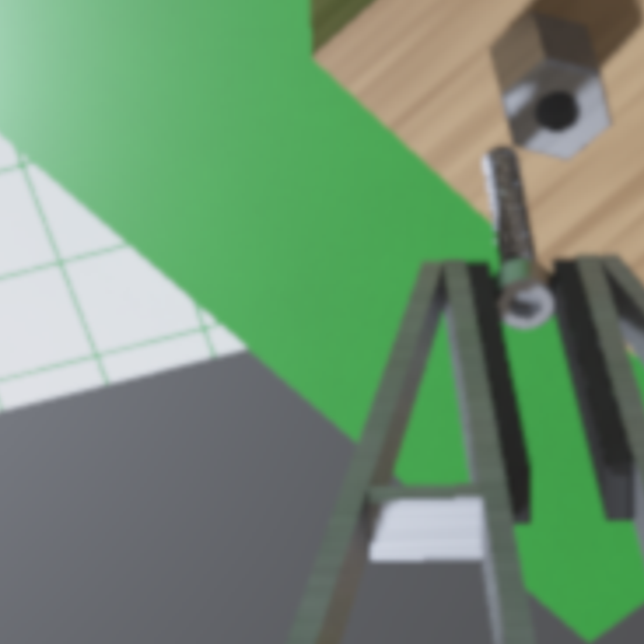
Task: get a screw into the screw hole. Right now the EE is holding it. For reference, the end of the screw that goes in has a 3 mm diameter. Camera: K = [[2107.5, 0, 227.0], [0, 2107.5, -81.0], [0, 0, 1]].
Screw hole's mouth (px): (557, 111)
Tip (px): (501, 159)
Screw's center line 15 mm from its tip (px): (519, 266)
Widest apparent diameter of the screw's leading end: 36 px
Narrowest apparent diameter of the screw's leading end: 30 px
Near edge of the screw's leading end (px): (497, 144)
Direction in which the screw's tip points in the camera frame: [0.03, -0.44, 0.90]
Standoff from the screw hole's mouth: 1 mm
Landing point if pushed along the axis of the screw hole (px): (499, 150)
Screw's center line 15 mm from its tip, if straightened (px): (522, 254)
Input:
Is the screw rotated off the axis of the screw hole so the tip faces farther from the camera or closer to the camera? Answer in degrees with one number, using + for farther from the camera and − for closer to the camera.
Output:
-4
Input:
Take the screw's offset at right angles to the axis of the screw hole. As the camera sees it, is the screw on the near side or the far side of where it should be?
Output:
the far side
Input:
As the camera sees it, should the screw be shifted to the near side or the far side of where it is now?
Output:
the near side
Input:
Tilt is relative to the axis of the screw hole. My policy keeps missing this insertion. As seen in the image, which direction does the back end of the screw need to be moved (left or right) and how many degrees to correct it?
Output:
Right, 2 degrees
